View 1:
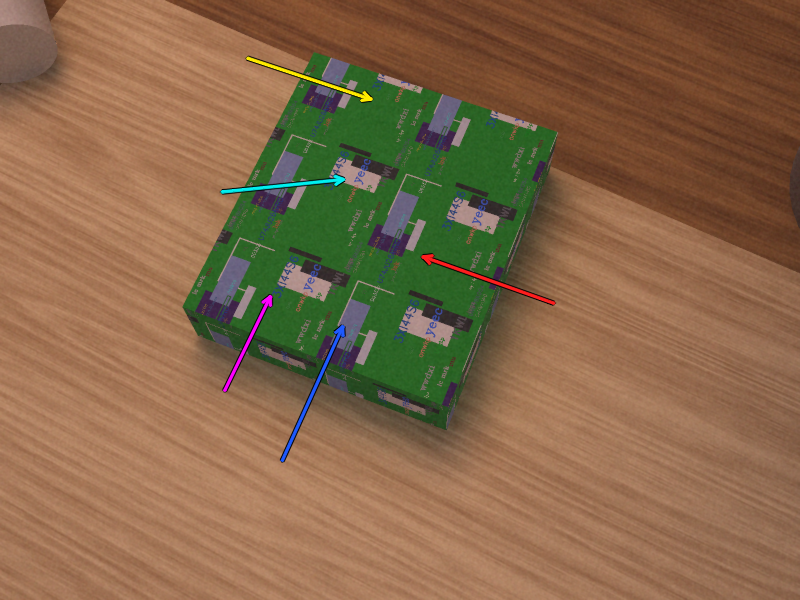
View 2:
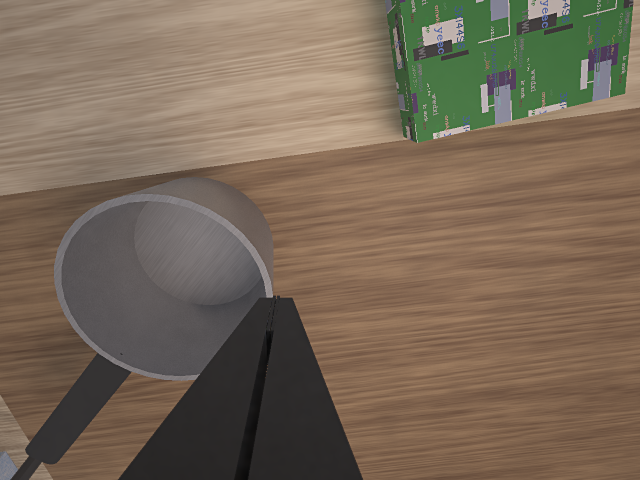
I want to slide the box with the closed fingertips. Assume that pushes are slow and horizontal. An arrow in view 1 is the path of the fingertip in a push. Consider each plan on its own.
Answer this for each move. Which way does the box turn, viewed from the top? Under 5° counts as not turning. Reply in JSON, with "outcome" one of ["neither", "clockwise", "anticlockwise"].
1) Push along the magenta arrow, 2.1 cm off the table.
{"outcome": "clockwise"}
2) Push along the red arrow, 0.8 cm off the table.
{"outcome": "neither"}
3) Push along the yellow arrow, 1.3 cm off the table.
{"outcome": "clockwise"}
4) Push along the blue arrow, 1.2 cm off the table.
{"outcome": "neither"}
